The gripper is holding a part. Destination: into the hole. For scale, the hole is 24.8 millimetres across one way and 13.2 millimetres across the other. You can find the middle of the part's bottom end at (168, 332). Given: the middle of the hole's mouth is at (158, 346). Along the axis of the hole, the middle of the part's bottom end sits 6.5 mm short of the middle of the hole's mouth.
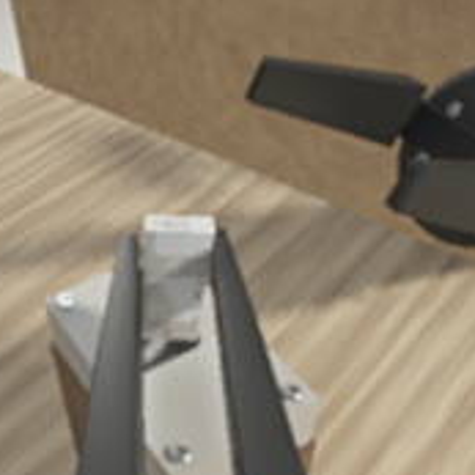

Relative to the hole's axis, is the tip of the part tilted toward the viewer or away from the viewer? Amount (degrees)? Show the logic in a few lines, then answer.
Tip at (168, 332)
30 mm back along its center line: (175, 261)
If it were straight, that would be at (164, 255)
The difference has a component of 6.1 px toward the viewer
At about 2.45 px/mm, that's 6.1 / 2.45 = 2.5 mm
Its tail end leans asin(2.5 / 30) = 5° that way, so its tip points away from the viewer
=> Away, 5°
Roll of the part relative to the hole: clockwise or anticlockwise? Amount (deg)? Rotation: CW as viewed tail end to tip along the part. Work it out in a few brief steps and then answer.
Across its tip, its midline runs from (139, 332) to (196, 333)
Matched to the hole, that would run from (143, 343) to (191, 322)
So it's rolled about 30° clockwise
=> Clockwise, 30°
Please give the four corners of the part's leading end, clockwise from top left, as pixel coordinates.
(139, 325), (195, 326), (196, 340), (139, 339)
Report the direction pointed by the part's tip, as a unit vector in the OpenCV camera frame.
[-0.06, 0.62, 0.78]
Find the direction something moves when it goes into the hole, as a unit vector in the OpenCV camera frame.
[0.04, 0.69, 0.73]
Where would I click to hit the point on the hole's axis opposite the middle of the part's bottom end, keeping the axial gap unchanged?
(157, 331)
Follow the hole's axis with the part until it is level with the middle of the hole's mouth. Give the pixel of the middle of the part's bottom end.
(168, 347)
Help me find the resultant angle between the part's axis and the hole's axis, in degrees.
7°
